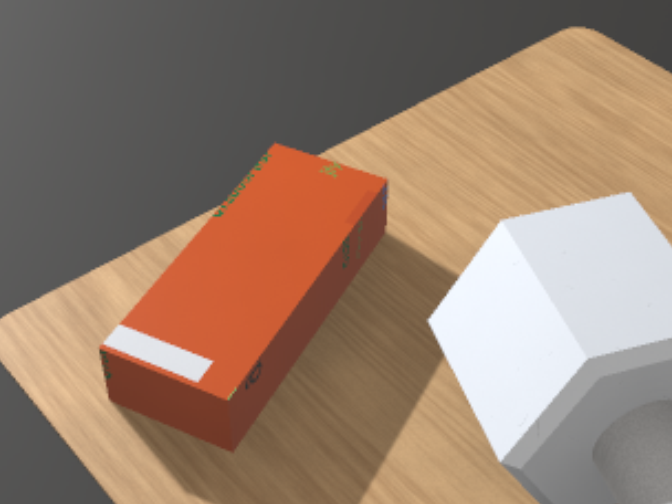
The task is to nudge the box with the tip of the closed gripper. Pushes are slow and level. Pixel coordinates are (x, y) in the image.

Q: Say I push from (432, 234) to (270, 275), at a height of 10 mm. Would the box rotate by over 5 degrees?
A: Yes.
